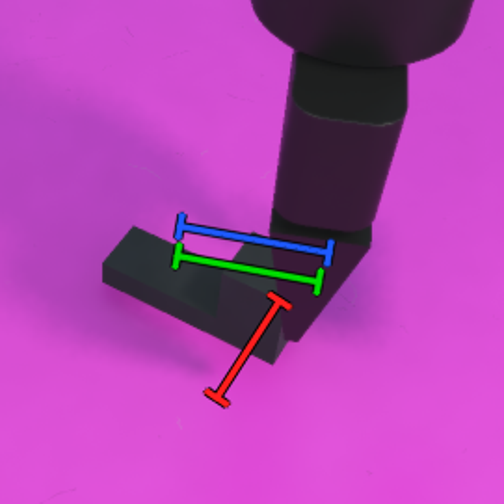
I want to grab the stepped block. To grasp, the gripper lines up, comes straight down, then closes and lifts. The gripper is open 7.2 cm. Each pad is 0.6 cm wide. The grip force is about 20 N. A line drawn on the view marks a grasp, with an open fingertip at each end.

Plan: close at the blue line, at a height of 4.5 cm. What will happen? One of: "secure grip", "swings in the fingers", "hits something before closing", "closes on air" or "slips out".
slips out
